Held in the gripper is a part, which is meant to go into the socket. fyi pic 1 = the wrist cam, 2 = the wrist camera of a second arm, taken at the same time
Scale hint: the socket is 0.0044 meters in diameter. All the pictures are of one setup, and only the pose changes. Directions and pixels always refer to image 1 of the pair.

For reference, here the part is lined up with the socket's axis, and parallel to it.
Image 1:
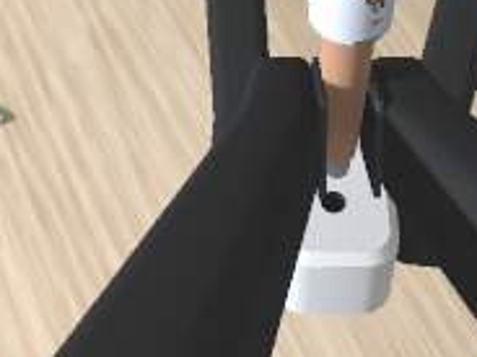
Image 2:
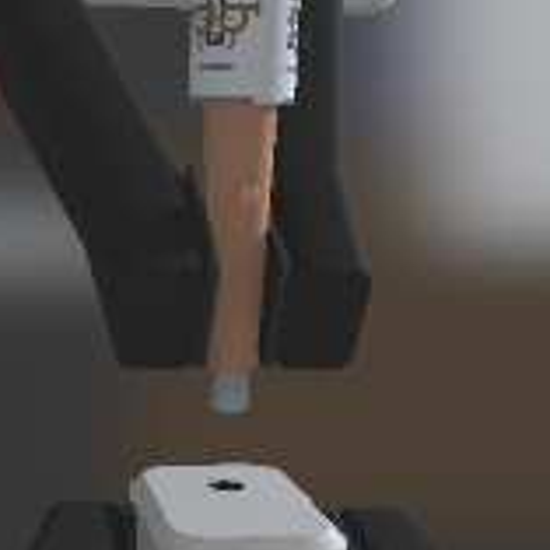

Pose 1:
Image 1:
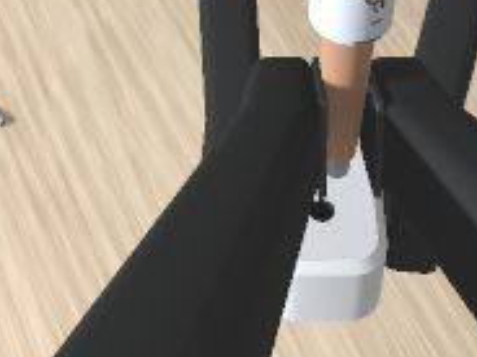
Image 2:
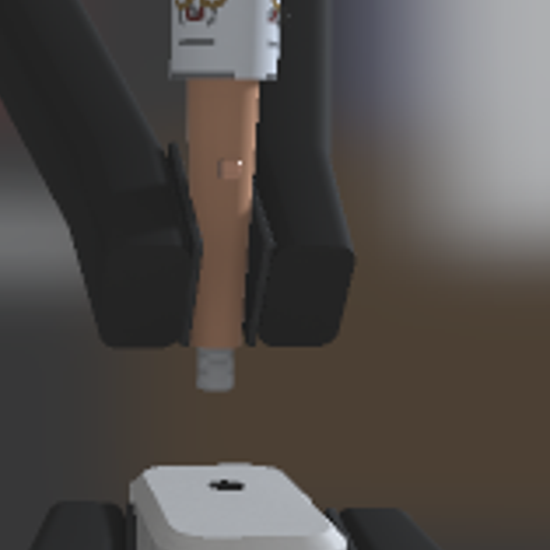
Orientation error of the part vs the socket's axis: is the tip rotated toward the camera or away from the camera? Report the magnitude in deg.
Toward, 0.6°
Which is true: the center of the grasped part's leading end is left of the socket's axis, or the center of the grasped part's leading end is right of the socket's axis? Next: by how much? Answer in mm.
Right, 2 mm
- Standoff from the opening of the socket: 12 mm

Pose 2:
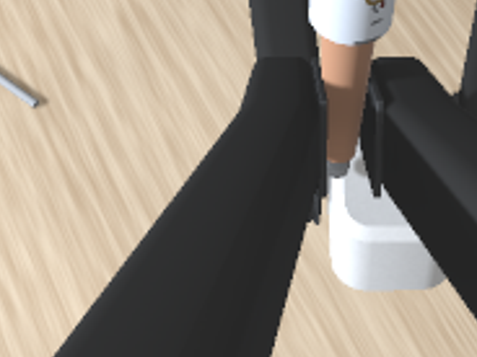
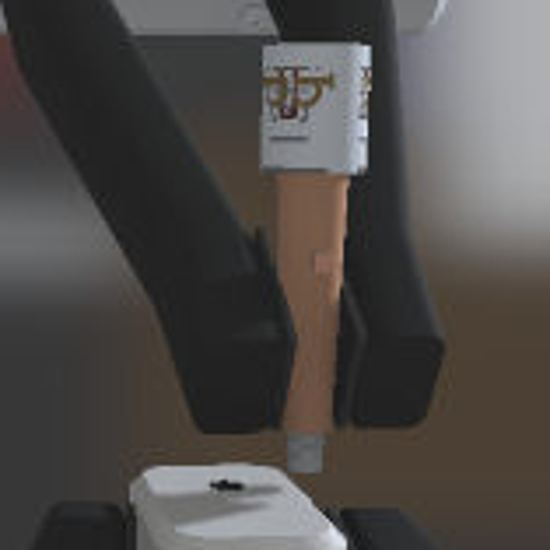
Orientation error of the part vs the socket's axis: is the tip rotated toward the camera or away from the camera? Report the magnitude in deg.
Toward, 1.2°
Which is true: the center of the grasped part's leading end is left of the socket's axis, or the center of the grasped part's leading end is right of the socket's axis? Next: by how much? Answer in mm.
Left, 9 mm
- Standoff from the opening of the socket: 2 mm

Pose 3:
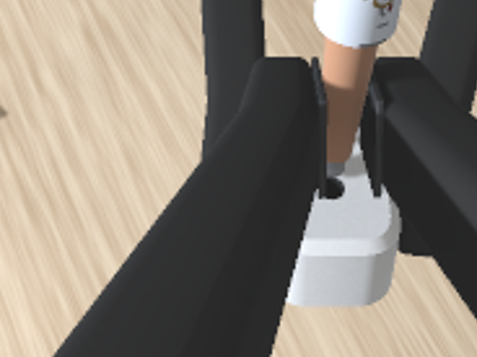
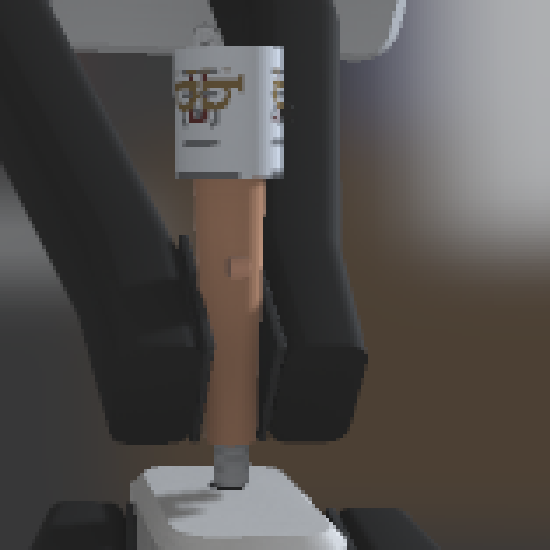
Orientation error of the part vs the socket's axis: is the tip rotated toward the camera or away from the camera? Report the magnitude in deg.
Away, 1.0°
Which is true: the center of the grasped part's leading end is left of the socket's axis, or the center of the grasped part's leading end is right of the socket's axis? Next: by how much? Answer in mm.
0 mm
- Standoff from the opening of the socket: 1 mm

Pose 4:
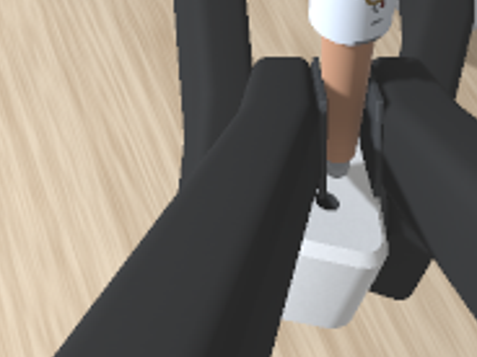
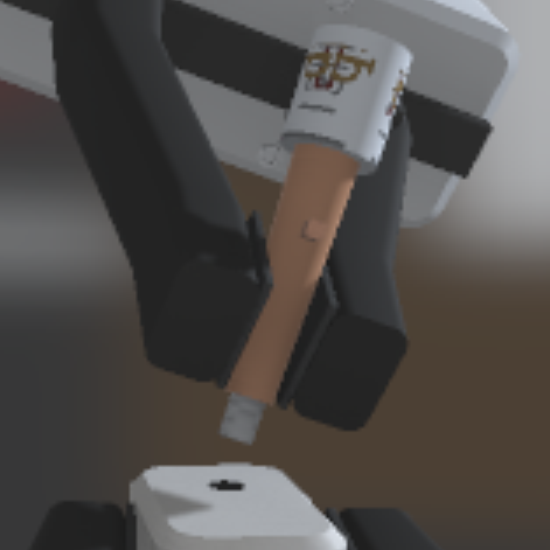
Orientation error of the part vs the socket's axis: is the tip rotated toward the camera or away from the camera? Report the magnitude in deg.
Away, 16.9°
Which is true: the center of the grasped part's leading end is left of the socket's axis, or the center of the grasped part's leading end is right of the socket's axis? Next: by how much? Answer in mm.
Left, 1 mm
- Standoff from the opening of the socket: 6 mm
